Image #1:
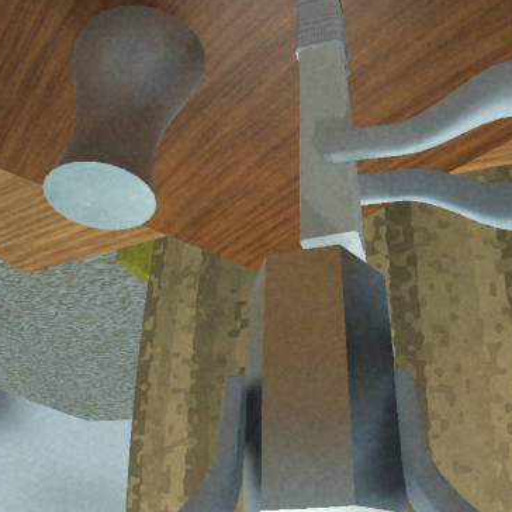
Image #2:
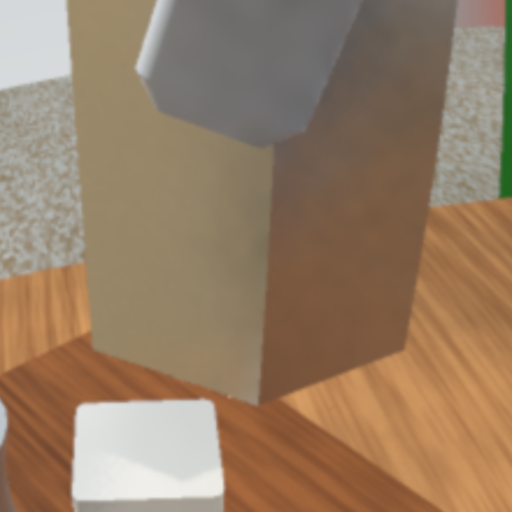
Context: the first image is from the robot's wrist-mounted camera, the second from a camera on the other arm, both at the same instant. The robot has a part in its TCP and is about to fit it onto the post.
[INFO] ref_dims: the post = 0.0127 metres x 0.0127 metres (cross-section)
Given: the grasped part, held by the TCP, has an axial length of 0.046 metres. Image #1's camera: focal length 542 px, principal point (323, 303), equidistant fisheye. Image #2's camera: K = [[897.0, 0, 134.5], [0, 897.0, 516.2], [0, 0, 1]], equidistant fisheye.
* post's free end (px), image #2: (146, 447)
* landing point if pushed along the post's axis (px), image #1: (314, 231)
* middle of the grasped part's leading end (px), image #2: (244, 302)
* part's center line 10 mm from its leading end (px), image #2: (248, 191)
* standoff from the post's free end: 13.2 mm
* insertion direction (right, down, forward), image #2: [0.03, 0.69, 0.73]

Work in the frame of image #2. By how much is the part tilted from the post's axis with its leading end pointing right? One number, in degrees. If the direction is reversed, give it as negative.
0
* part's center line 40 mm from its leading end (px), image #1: (322, 487)
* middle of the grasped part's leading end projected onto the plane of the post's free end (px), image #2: (238, 425)

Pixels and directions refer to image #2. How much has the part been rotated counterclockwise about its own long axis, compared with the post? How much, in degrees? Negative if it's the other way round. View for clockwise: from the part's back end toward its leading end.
-2
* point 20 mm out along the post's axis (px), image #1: (338, 331)

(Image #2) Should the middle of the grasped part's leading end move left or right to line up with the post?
left

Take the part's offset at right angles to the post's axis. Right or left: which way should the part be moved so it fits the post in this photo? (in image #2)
left

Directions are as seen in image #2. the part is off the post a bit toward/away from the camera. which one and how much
away, 3.2 mm

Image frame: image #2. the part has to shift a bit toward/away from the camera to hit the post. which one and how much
toward, 3.2 mm
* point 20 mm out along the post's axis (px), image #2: (139, 246)
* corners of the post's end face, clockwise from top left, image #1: (299, 240), (357, 230), (367, 264), (313, 272)
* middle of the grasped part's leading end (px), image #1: (315, 283)
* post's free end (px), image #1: (334, 252)

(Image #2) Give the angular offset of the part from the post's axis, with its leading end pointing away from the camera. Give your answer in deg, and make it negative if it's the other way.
0
